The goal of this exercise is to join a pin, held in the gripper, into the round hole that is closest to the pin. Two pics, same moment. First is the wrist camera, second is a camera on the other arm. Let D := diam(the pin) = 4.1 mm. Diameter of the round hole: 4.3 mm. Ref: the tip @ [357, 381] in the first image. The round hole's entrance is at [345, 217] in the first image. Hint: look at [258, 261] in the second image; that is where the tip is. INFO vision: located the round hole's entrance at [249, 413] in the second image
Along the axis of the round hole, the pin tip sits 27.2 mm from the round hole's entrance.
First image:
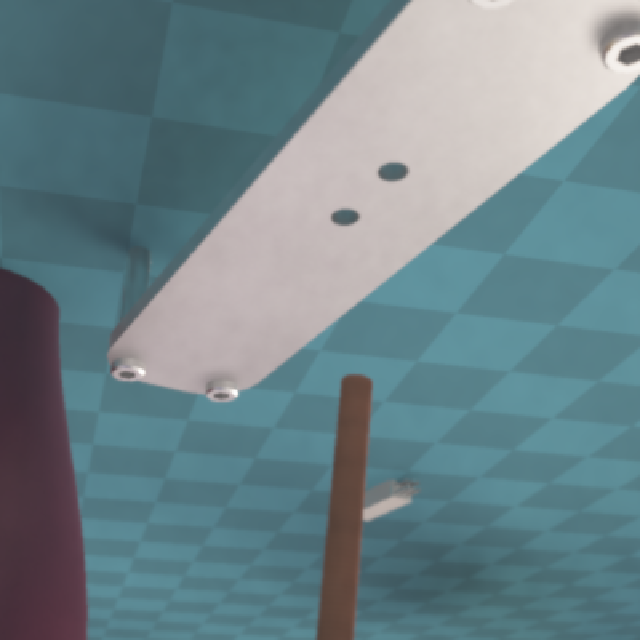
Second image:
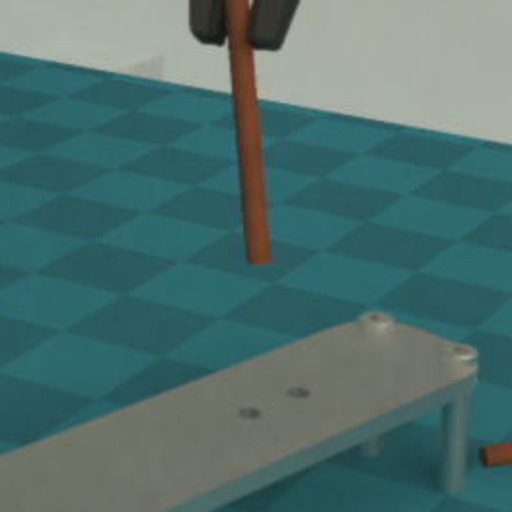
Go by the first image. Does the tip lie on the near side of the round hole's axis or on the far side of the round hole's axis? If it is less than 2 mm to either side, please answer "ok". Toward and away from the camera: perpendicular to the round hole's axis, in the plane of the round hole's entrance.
ok
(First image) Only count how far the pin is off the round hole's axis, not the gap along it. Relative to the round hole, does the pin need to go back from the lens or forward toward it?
Back from the lens, 1 mm.
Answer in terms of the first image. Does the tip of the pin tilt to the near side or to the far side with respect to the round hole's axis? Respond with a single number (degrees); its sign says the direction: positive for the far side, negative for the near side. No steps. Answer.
3
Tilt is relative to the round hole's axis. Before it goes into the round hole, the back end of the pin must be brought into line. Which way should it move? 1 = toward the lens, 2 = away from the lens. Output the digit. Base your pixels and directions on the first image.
2
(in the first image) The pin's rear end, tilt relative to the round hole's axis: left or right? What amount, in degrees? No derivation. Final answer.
7 deg left
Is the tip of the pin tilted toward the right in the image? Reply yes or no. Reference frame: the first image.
yes
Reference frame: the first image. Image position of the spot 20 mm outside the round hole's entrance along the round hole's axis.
[351, 337]
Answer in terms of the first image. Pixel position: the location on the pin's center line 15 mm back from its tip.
[347, 493]
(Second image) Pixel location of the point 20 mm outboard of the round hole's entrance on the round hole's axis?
[253, 304]
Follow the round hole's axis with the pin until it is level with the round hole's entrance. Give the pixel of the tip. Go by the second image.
[252, 409]
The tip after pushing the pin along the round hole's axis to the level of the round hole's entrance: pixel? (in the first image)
[347, 211]
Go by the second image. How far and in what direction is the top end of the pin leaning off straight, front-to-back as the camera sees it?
4° away from the camera
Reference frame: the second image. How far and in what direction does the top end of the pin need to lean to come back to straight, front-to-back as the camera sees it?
4° toward the camera
